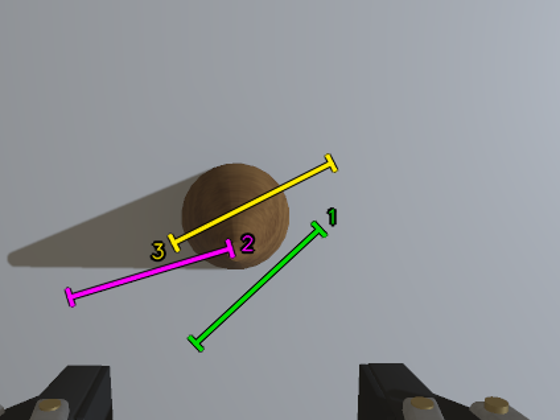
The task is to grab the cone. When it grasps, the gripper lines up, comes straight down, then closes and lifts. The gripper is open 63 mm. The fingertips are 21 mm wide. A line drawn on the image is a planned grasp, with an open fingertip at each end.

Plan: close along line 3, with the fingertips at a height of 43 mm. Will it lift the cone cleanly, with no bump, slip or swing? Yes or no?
Yes
